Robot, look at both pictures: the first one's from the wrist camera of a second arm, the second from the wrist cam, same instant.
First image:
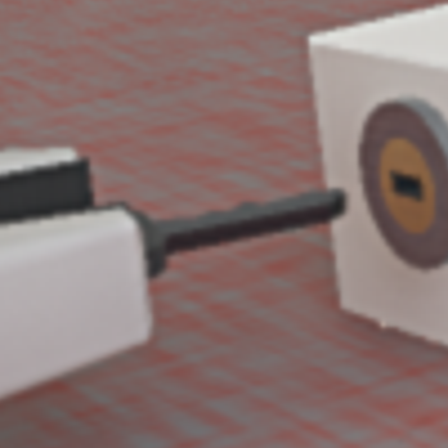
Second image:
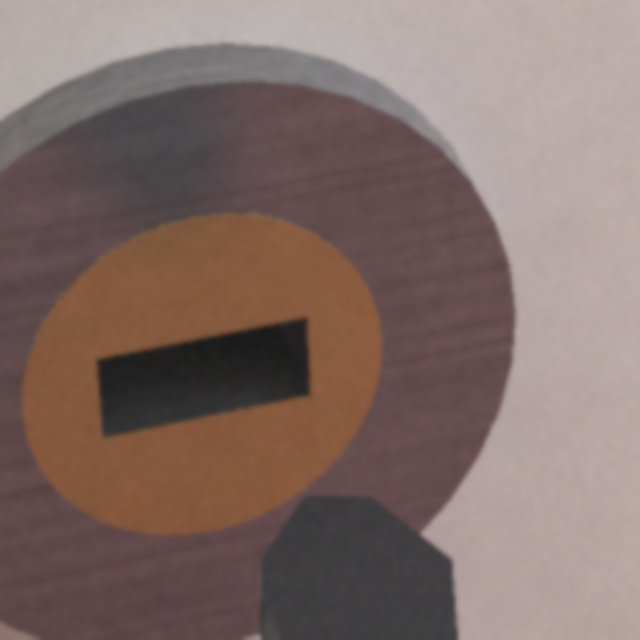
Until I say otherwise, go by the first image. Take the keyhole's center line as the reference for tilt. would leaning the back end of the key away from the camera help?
no

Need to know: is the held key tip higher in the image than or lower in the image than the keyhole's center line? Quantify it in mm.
higher, 0.4 mm

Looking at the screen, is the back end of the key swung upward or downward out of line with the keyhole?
upward

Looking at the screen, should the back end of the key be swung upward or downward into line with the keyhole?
downward

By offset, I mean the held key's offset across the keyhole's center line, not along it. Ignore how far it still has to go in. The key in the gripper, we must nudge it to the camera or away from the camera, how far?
Away from the camera, 2.1 mm.

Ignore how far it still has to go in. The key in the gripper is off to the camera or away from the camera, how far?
To the camera, 2.1 mm.

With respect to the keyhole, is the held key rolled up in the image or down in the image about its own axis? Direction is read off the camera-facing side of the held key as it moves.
down

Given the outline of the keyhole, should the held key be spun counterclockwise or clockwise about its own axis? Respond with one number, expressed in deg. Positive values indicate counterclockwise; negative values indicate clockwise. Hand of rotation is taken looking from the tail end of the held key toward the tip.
4
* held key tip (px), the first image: x=344, y=200
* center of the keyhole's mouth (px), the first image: x=407, y=185
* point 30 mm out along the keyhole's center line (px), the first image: x=207, y=242
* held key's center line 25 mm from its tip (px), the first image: x=152, y=238
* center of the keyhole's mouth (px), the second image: x=205, y=376
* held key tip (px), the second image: x=336, y=531
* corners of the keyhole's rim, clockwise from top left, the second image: x=95, y=358, x=307, y=316, x=311, y=395, x=102, y=438
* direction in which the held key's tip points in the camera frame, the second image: [-0.05, -0.33, 0.94]
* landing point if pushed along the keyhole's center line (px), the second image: x=255, y=342
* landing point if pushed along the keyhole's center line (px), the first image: x=414, y=180
